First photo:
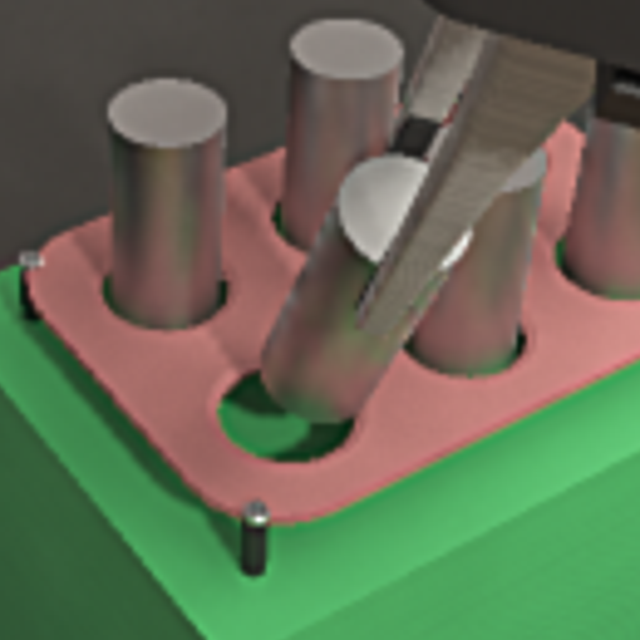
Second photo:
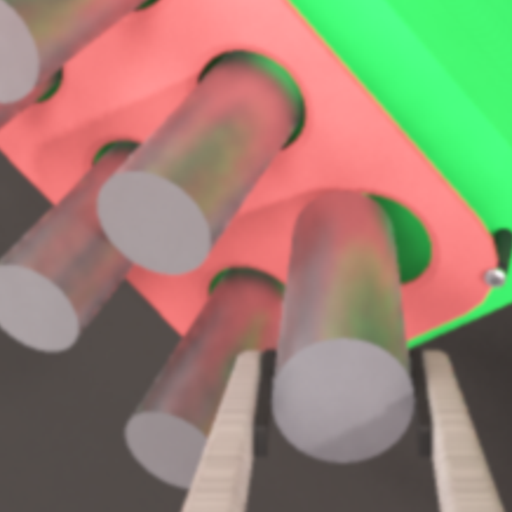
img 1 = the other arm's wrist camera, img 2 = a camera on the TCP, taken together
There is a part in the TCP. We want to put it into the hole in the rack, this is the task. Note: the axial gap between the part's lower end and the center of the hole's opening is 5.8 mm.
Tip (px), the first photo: (317, 369)
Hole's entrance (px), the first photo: (286, 409)
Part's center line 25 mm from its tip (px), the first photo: (352, 306)
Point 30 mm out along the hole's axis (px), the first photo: (295, 288)
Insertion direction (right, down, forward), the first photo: [-0.02, 0.79, 0.61]
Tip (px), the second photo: (342, 238)
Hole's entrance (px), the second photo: (374, 244)
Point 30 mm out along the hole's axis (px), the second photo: (332, 338)
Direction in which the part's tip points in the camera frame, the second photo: [0.00, -0.25, 0.97]
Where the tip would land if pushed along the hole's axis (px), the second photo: (350, 222)
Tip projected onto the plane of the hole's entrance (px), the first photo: (315, 391)
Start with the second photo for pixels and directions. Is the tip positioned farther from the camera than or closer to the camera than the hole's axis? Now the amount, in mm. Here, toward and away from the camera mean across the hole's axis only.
2.7 mm closer
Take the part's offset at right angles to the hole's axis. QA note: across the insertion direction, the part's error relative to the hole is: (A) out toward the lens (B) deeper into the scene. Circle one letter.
A
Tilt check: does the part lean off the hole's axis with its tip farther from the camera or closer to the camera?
Farther
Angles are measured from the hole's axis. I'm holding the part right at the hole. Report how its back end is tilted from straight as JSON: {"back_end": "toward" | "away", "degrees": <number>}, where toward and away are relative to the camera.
{"back_end": "toward", "degrees": 18.7}
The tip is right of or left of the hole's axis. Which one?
Left
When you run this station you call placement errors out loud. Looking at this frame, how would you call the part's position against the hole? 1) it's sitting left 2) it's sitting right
1
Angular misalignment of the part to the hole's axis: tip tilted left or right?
Left
